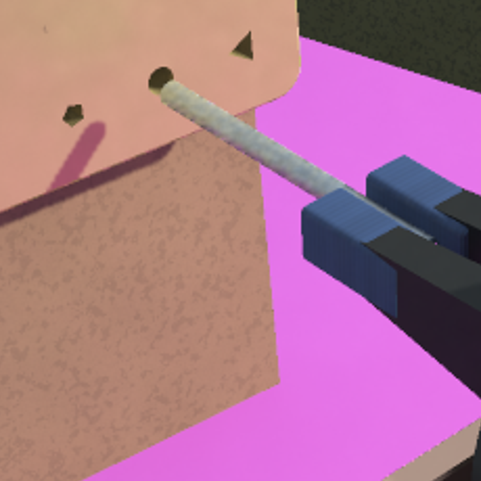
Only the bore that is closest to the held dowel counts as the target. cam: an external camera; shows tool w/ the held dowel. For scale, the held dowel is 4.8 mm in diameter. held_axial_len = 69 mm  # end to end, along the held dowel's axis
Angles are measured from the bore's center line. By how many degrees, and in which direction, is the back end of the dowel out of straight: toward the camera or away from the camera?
5°, away from the camera
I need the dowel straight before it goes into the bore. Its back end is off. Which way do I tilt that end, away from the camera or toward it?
Toward the camera.
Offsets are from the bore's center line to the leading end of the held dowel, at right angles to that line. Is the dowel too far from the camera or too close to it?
Too close to the camera, by 6.1 mm.
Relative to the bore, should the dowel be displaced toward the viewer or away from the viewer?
Away from the viewer
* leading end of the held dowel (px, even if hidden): [168, 91]
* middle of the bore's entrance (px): [160, 81]
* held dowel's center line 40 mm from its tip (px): [313, 180]
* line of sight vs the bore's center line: 40°
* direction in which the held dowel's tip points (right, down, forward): [-0.70, -0.49, 0.52]
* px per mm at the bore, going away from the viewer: 4.1
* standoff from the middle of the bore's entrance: 10.6 mm
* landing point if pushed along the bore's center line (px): [137, 70]
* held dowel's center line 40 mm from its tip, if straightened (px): [297, 179]
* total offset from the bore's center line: 6.2 mm
